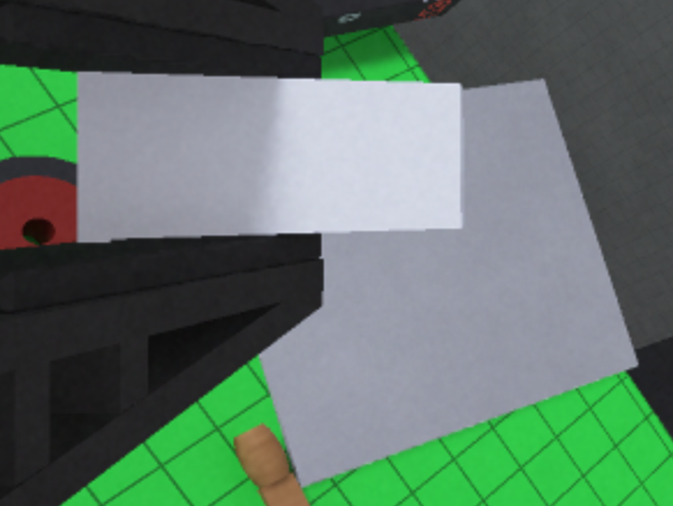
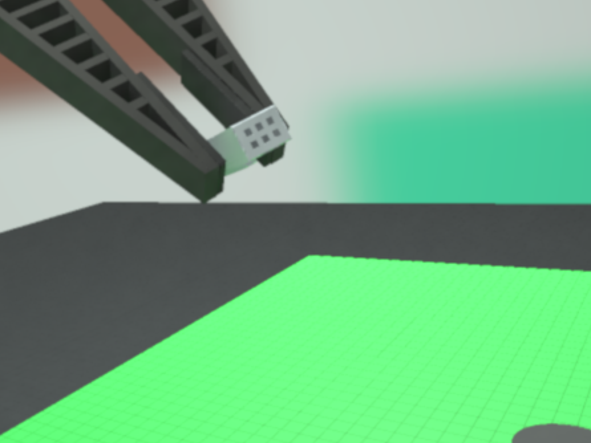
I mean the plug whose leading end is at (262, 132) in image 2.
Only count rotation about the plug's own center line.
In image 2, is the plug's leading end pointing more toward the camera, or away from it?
Toward
